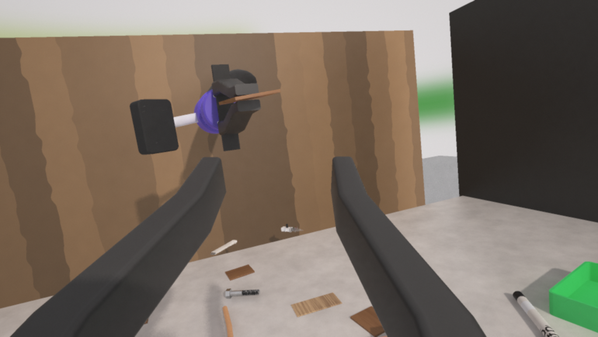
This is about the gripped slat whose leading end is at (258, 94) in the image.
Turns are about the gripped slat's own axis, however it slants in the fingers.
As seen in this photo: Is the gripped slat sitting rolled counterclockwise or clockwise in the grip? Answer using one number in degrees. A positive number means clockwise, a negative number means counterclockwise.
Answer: -6.5
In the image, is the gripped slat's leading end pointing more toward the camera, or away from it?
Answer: toward
